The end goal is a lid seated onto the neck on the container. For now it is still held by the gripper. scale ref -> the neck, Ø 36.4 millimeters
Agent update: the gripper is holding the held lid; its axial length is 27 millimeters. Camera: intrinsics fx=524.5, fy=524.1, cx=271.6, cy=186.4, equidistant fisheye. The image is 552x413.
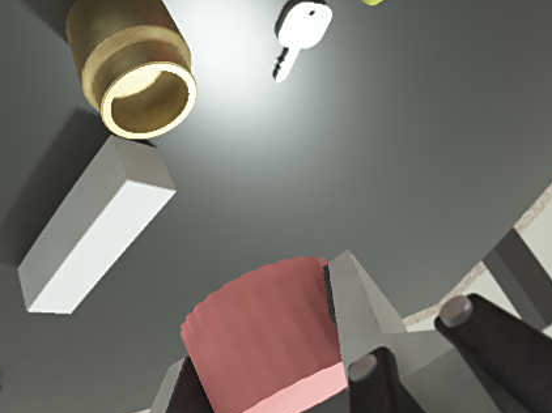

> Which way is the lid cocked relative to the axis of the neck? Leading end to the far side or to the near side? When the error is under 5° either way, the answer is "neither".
neither
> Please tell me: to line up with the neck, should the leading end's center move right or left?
left
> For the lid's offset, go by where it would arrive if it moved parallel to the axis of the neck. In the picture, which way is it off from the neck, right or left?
right
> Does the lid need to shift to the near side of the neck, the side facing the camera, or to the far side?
far
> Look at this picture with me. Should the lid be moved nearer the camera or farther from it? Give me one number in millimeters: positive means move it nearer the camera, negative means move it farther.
-6.8 mm
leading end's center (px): (257, 304)
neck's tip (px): (150, 103)
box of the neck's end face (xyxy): [103, 64, 195, 138]
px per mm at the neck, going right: 2.8
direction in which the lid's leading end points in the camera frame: [-0.43, -0.74, 0.52]
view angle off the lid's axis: 69°
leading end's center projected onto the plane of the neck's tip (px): (153, 86)
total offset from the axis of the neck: 7.7 mm
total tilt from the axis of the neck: 0°
